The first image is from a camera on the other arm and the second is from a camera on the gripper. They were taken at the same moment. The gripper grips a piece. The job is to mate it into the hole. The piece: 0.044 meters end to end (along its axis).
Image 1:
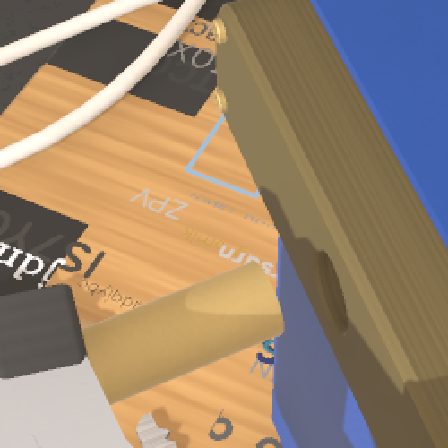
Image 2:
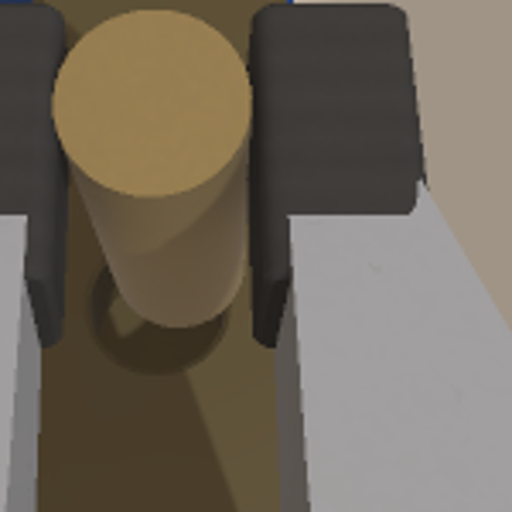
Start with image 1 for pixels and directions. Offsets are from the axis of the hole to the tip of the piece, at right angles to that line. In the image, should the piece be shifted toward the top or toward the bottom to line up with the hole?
Toward the bottom

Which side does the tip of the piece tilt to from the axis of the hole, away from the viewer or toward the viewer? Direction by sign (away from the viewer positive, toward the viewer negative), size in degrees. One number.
2

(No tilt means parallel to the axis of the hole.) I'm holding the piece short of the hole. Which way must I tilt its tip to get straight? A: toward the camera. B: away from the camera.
A

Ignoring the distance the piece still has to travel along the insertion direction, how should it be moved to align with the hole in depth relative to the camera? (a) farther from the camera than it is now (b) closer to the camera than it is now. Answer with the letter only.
a

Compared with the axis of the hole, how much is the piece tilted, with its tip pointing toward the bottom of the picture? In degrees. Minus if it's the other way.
-6

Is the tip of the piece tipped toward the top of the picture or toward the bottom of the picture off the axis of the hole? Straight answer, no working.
up
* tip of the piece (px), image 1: (266, 297)
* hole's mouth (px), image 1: (329, 291)
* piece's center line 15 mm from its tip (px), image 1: (179, 333)
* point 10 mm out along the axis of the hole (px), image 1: (271, 308)
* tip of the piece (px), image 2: (178, 261)
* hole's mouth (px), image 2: (157, 302)
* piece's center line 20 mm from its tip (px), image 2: (169, 204)
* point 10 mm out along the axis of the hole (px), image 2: (154, 270)
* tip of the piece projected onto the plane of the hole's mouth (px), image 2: (179, 295)
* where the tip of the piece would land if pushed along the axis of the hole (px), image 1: (329, 280)
